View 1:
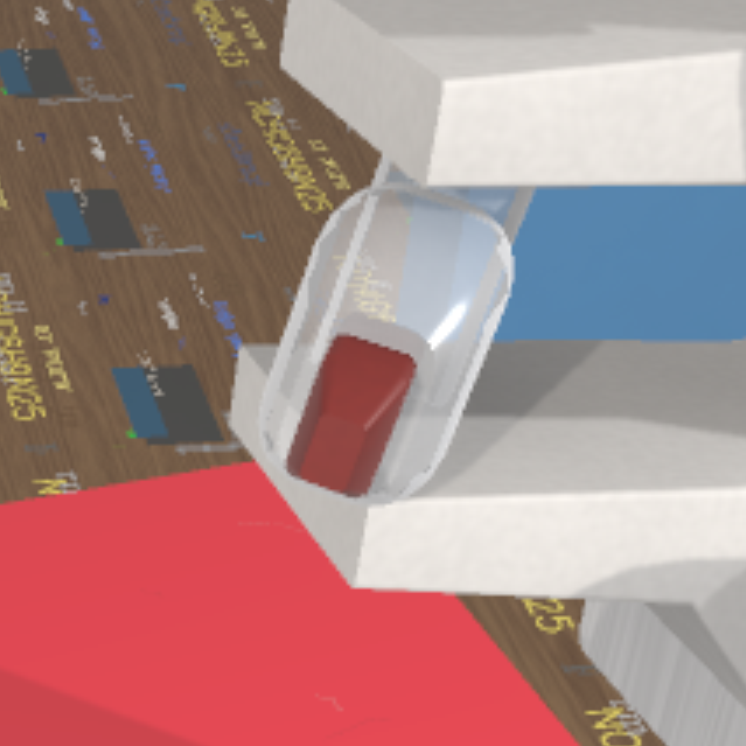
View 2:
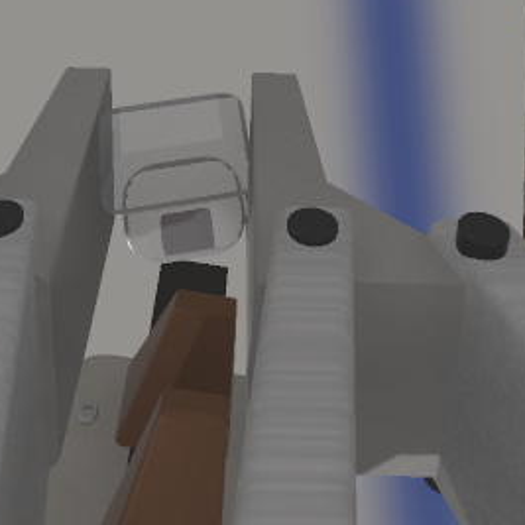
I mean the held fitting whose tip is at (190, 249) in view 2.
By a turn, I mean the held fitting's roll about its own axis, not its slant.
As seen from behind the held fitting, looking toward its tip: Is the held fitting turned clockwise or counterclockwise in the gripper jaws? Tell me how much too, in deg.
10.2° counterclockwise
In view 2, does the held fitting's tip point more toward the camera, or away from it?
away
